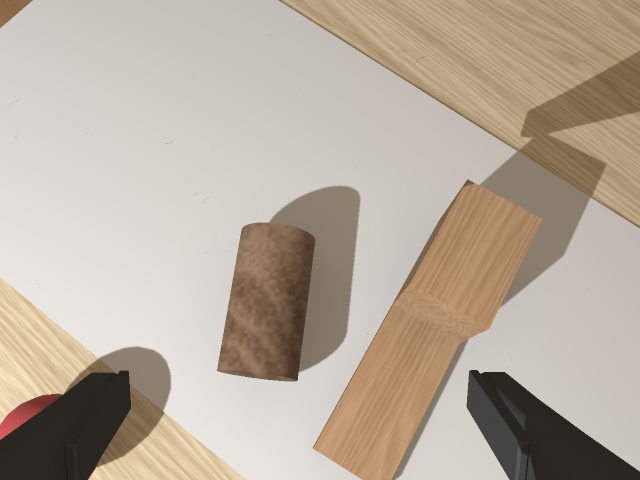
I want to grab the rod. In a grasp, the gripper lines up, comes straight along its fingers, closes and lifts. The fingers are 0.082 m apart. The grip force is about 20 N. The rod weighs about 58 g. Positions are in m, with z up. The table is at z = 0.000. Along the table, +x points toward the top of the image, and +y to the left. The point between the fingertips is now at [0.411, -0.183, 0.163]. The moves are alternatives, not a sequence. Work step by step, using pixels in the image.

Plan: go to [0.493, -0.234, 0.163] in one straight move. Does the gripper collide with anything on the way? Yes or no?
Path of the gripper's tip: [300, 388] to [476, 103]
Height above the table: 0.163 m to 0.163 m
Nothing is in the way.
Answer: No

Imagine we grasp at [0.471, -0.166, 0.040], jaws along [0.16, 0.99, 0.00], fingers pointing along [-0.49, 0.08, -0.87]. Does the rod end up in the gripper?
Open fingertips: [186, 264] and [350, 290]
Their height above the table: 0.040 m
Way in: clear.
The fingers overlap it by 0.003 m from their tips.
They meet a corner or a slope.
That's too steep for friction to hold.
Answer: No.

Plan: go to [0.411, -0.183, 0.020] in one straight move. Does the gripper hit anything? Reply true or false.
Path of the gripper's tip: [300, 388] to [300, 405]
Height above the table: 0.163 m to 0.020 m
Nothing is in the way.
Answer: false

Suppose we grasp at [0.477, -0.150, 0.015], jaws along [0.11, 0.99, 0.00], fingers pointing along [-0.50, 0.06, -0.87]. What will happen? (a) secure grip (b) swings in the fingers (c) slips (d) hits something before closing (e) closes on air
Open fingertips: [165, 268] and [316, 286]
Their height above the table: 0.015 m
Way in: clear.
The fingers overlap it by 0.032 m from their tips.
Width at the pads: 0.040 m
Once gripped, the pads press on it about 5° from head-on.
Weight: about 58 g
Center of mass: [268, 303]
The pads can hold that.
Answer: a

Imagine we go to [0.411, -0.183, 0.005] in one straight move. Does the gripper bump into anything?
Path of the gripper's tip: [300, 388] to [300, 406]
Height above the table: 0.163 m to 0.005 m
After 0.151 m, a finger hits the stepped block at [384, 413].
Answer: Yes.

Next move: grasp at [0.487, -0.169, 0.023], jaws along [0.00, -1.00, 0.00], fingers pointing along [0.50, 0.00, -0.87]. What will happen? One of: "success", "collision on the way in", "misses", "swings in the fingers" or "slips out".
Open fingertips: [198, 256] and [353, 257]
Their height above the table: 0.023 m
Way in: clear.
The fingers overlap it by 0.023 m from their tips.
Width at the pads: 0.040 m
Once gripped, the pads press on it about 10° from head-on.
Weight: about 58 g
Center of mass: [268, 303]
The pads can hold that.
Answer: success

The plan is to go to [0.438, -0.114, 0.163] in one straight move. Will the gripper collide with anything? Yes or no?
Path of the gripper's tip: [300, 388] to [32, 278]
Height above the table: 0.163 m to 0.163 m
Nothing is in the way.
Answer: No

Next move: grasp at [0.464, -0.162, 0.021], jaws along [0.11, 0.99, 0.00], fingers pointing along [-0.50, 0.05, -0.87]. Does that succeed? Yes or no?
Open fingertips: [182, 291] and [338, 309]
Their height above the table: 0.021 m
Way in: clear.
The fingers overlap it by 0.025 m from their tips.
Width at the pads: 0.040 m
Once gripped, the pads press on it head-on.
Weight: about 58 g
Center of mass: [268, 303]
The pads can hold that.
Answer: Yes
